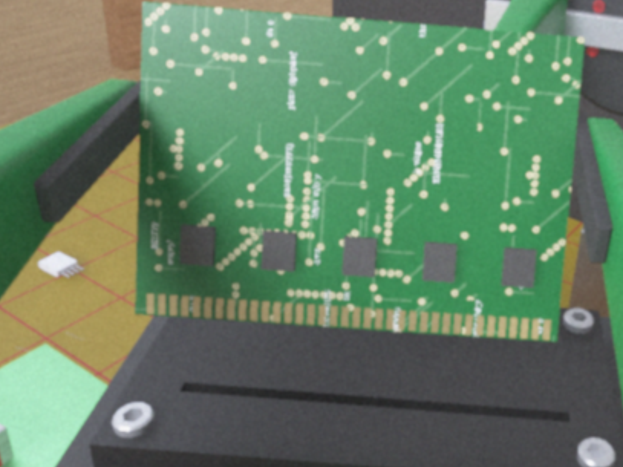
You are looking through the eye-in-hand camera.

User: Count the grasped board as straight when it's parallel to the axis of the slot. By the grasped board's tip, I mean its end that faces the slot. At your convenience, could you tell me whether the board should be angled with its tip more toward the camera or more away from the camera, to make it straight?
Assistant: Away
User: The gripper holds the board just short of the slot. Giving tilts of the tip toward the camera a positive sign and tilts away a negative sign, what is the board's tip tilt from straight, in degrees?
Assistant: +20°
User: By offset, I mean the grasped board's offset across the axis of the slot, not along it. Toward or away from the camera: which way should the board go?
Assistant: Away from the camera
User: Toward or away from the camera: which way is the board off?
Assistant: Toward the camera
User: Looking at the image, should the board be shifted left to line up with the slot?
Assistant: No
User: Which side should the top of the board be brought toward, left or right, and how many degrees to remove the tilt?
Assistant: Left, 2°
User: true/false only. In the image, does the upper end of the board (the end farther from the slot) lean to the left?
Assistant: false
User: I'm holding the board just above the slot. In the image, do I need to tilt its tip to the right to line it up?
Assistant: Yes
